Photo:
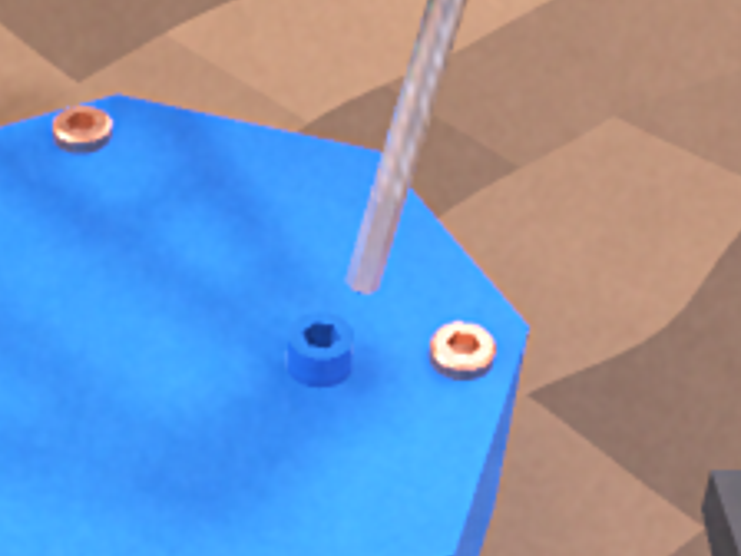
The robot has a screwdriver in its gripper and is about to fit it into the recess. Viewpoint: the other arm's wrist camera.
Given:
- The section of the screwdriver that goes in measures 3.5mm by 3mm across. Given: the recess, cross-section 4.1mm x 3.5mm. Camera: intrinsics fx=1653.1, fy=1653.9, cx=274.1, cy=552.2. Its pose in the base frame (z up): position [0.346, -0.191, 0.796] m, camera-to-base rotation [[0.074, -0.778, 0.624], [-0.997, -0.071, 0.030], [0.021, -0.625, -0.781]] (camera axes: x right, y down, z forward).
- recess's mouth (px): (321, 335)
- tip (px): (361, 286)
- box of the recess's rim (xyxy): [302, 322, 339, 348]
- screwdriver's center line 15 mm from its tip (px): (402, 150)
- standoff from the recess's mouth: 0.0060 m
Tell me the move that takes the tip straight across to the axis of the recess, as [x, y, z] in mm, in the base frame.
[-1.0, 3.7, 0.0]
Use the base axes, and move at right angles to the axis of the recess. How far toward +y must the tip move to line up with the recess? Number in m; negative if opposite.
0.0037
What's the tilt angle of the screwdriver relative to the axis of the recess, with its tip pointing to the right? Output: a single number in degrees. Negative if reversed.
-11
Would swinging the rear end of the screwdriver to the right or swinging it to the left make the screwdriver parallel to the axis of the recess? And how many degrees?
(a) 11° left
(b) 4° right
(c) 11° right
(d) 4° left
a
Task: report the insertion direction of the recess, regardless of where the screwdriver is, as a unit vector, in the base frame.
[0.00, 0.00, -1.00]
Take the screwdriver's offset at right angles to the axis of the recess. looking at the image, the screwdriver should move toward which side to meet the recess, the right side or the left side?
the left side
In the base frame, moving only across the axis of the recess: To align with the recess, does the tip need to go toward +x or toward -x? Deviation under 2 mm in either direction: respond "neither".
neither
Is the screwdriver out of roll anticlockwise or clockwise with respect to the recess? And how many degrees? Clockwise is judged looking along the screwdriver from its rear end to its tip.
Hard to tell from this view: probably between 17° clockwise and 16° anticlockwise. A closer look or another angle would help.
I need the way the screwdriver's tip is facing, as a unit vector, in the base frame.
[-0.23, 0.19, -0.95]
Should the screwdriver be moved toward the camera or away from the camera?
toward the camera
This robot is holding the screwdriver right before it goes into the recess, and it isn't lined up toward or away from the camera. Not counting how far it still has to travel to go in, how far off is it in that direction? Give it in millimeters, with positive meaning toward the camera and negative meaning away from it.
-1.0 mm
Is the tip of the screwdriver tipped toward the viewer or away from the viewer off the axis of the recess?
toward
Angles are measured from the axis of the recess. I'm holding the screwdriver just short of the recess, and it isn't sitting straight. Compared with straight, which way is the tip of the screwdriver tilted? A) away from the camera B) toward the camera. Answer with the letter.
B
